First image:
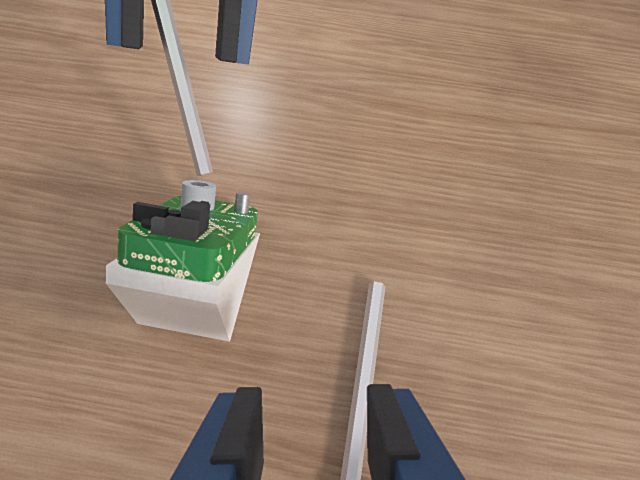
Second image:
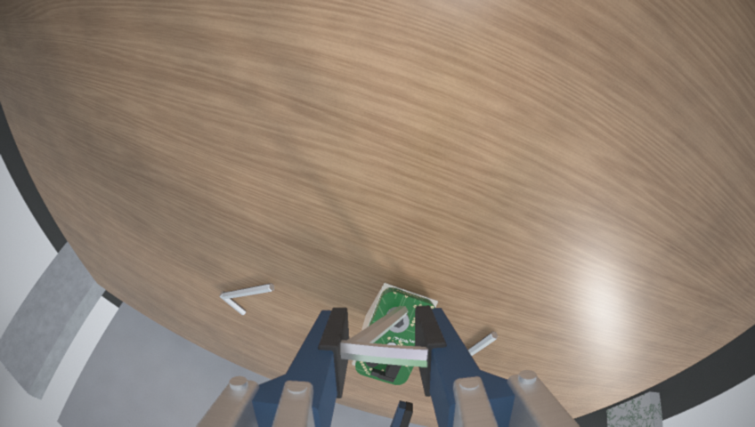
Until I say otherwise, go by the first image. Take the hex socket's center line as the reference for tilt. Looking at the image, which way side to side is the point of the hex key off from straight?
Right

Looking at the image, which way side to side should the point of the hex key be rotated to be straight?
Left

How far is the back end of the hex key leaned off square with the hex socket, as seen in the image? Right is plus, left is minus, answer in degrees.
-19.1°

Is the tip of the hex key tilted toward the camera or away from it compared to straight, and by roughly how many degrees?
Toward the camera, 6.9°

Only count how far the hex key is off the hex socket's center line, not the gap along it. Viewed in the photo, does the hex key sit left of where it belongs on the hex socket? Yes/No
No

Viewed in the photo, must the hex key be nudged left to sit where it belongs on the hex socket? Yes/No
Yes

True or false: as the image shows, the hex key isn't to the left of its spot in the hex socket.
True

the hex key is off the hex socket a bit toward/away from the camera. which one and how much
away, 7.6 mm

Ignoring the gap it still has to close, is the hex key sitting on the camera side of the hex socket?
No
